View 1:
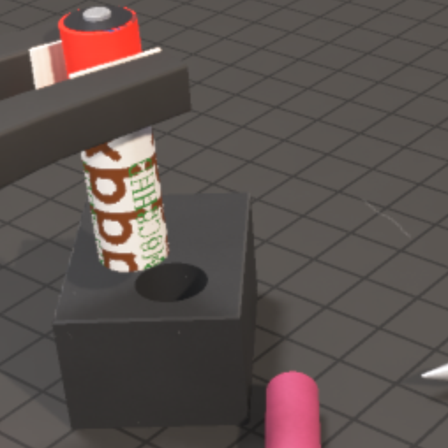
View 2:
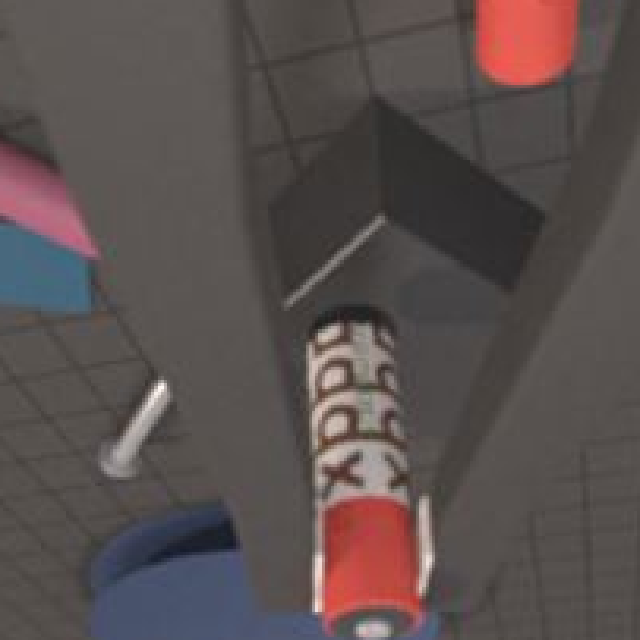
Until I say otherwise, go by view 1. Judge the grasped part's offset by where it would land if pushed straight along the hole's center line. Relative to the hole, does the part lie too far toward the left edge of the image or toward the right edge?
It lies too far toward the left edge.
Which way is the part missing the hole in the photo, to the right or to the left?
It's missing it to the left.
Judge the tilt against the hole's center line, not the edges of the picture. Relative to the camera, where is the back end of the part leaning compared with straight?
Away from the camera
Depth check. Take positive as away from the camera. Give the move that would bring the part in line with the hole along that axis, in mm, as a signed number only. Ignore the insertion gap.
+5.0
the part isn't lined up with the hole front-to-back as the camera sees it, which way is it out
forward, toward the camera
